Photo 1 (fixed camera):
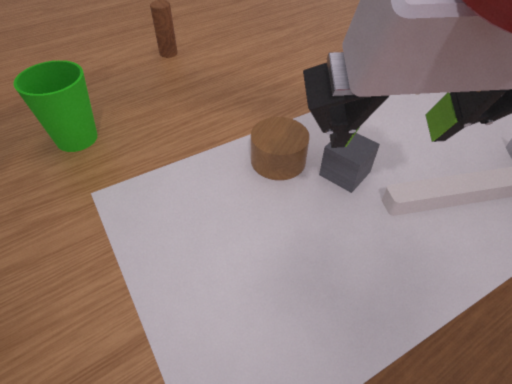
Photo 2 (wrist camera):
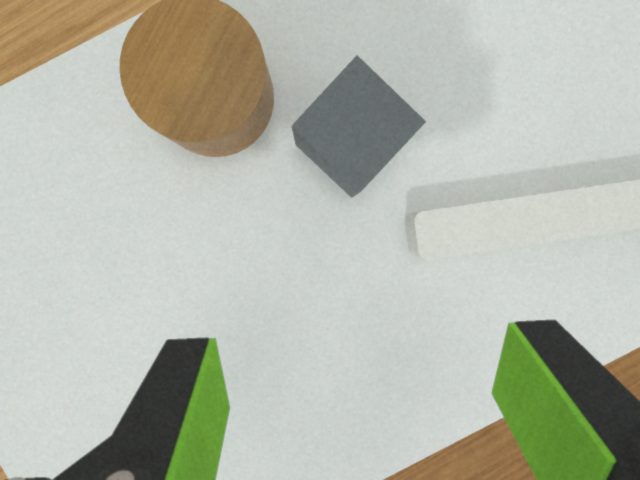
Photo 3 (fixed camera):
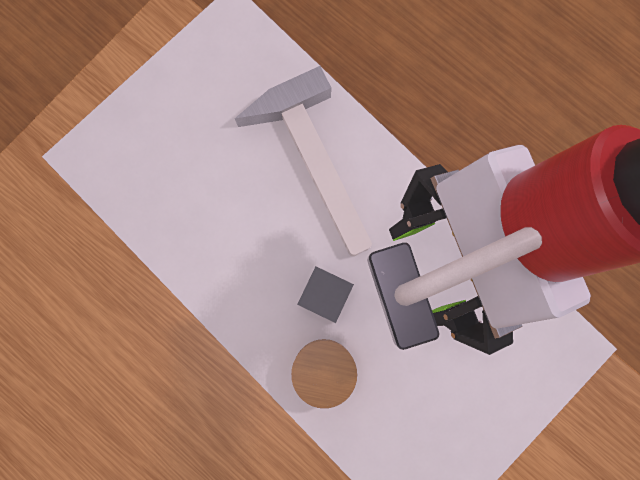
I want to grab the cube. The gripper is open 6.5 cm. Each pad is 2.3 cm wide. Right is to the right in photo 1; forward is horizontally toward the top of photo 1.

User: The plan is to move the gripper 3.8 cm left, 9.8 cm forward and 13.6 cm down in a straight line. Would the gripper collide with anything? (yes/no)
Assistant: yes
